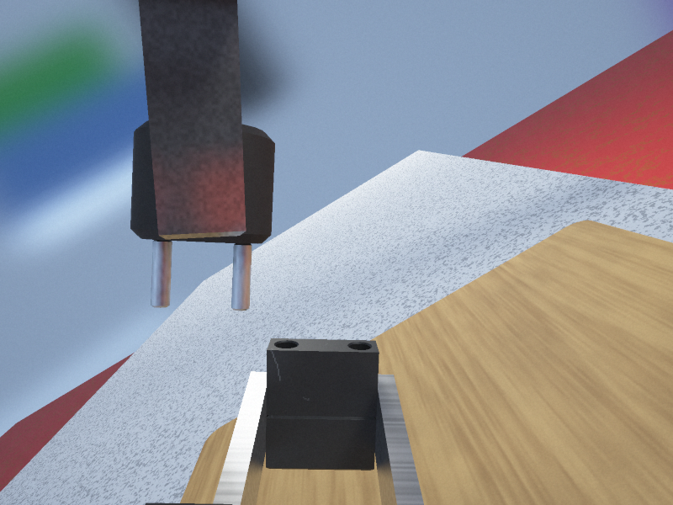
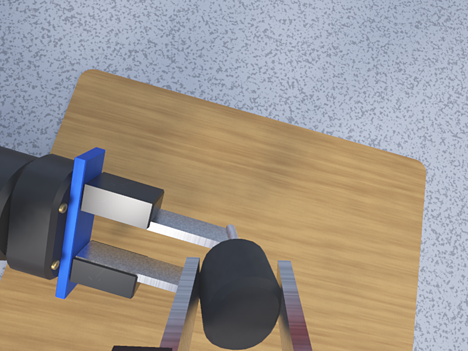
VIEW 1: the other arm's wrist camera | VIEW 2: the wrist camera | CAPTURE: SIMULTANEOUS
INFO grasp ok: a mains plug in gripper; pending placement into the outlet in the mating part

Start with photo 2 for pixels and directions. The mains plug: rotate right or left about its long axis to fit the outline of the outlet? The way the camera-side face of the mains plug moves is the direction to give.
right
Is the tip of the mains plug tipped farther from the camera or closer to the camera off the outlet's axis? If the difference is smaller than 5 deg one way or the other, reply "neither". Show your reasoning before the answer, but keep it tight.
Tip at [225, 246]
30 mm back along its center line: [237, 293]
If it were straight, that would be at [229, 290]
The difference has a component of 3.8 px farther from the camera
At about 2.22 px/mm, that's 3.8 / 2.22 = 1.7 mm
Its back end leans asin(1.7 / 30) = 3° that way, so its tip points closer to the camera
Answer: neither
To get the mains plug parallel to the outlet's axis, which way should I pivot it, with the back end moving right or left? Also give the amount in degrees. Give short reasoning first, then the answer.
Tip at [225, 246]
30 mm back along its center line: [237, 293]
If it were straight, that would be at [229, 290]
The difference has a component of 8.6 px right
At about 2.72 px/mm, that's 8.6 / 2.72 = 3.2 mm
Its back end leans asin(3.2 / 30) = 6° that way, so its tip points left
Answer: 6 deg left
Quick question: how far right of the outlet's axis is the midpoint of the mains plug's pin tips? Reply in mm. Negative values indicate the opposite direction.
3.4
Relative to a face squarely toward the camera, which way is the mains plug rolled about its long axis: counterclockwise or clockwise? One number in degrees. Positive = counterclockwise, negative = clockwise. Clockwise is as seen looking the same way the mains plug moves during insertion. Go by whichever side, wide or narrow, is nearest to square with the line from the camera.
-27
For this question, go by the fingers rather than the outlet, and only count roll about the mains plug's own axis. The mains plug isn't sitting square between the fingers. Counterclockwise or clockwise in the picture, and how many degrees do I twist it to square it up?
Counterclockwise, 14°
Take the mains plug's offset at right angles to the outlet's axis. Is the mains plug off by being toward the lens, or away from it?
Toward the lens, 30.3 mm.
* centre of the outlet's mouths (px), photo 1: [323, 345]
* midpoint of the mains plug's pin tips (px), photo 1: [200, 308]
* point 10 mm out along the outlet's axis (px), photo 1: [324, 307]
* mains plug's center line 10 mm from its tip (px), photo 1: [202, 266]
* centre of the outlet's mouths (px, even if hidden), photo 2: [220, 286]
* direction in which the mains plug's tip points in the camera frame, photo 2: [-0.18, -0.39, 0.90]
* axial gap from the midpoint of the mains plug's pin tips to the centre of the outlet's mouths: 10.9 mm
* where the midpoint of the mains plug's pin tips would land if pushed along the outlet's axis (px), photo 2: [223, 233]
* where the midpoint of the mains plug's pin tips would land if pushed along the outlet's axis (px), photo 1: [201, 351]
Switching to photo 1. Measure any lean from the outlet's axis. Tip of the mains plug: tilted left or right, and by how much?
Left by 2°
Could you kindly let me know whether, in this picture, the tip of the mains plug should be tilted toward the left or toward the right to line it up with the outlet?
The tip should be tilted toward the right.
